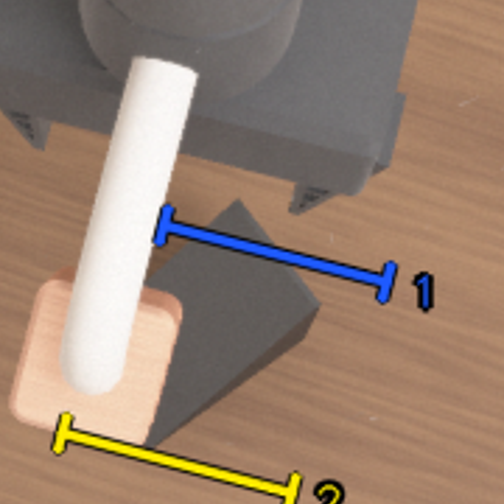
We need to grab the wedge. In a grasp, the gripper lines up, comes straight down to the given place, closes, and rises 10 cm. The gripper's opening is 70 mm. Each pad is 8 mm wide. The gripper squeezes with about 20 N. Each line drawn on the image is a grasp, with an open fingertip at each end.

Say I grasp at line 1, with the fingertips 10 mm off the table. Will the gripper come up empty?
Yes
